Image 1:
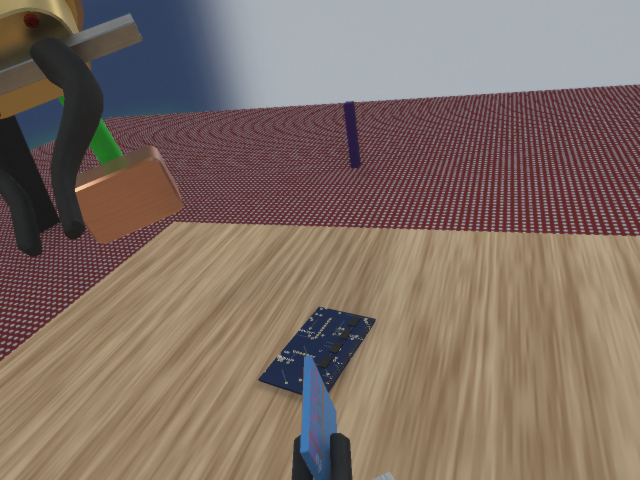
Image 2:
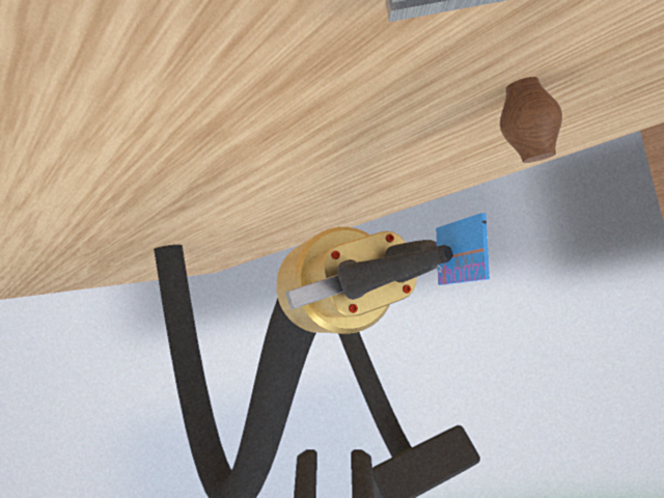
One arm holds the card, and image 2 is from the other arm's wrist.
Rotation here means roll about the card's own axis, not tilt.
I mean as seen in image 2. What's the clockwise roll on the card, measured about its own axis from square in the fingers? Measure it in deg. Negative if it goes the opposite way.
18.4

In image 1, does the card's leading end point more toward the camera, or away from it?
Away

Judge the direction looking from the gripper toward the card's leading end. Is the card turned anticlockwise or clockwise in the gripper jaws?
Anticlockwise

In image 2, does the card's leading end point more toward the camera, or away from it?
Toward
